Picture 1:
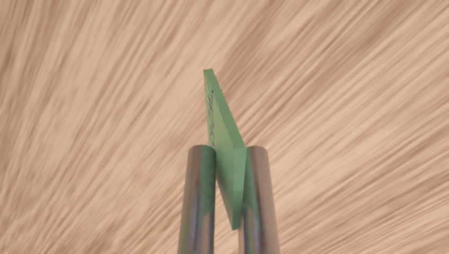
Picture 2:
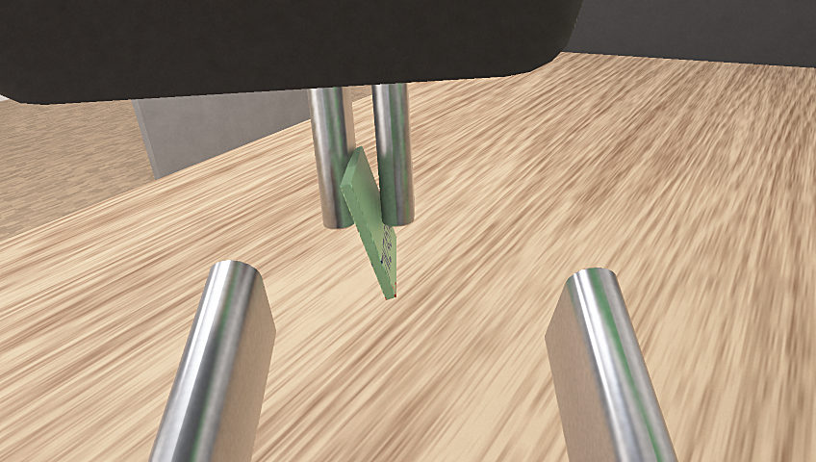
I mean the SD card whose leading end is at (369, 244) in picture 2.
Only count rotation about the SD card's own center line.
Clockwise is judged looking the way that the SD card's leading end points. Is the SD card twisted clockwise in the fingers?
Yes

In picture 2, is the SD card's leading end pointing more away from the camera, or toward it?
Toward
